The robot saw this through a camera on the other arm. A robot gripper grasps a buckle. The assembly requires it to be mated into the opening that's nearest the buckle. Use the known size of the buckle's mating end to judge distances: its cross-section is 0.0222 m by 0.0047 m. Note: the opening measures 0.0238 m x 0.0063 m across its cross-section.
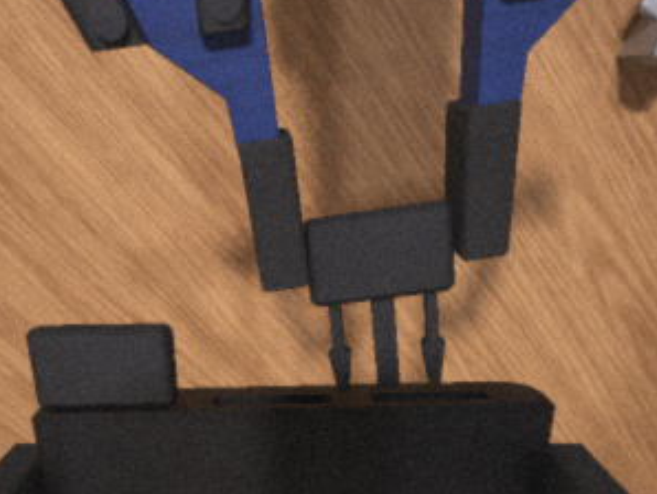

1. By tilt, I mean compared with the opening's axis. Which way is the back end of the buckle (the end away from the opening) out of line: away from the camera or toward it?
Toward it

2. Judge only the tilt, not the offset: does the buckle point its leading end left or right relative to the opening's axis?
right

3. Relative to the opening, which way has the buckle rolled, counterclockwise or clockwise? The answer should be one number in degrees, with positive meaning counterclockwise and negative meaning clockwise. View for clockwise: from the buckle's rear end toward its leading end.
-9

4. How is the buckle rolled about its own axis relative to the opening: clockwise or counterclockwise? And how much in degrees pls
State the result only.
clockwise, 9 deg

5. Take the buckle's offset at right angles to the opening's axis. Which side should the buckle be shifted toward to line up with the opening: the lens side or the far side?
the far side

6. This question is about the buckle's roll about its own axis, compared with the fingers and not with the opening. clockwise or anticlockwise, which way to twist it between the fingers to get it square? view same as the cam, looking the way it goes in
anticlockwise

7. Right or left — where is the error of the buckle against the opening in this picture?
Left

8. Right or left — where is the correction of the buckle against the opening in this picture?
Right

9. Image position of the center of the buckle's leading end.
(388, 384)

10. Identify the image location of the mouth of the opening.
(429, 396)

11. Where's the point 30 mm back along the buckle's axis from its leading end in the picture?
(375, 224)

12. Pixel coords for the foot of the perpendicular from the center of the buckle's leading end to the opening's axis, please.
(430, 382)

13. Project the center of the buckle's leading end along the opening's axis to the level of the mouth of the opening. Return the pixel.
(387, 397)
